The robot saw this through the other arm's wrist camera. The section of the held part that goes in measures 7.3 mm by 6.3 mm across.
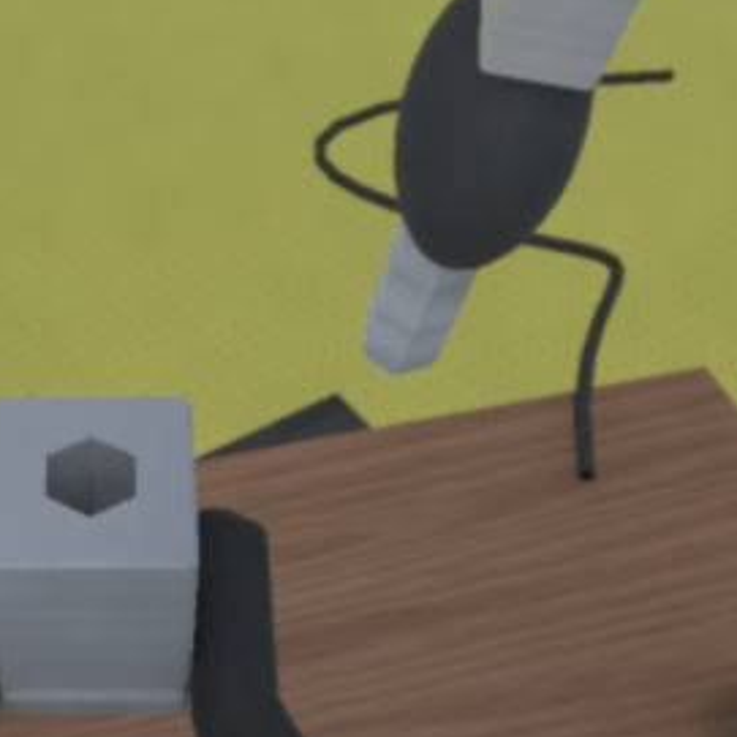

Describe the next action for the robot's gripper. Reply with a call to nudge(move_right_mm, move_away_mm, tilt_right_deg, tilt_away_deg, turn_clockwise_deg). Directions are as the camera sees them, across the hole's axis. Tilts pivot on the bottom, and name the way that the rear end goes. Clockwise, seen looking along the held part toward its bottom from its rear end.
nudge(-24.3, -16.3, -6, 7, -9)
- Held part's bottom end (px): (395, 351)
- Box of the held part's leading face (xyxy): [367, 328, 422, 375]
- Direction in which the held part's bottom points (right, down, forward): [-0.08, 0.58, 0.81]
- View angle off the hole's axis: 40 degrees
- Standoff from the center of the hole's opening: 1.2 mm
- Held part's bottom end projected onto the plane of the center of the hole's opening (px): (393, 361)
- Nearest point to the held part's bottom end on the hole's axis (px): (90, 464)
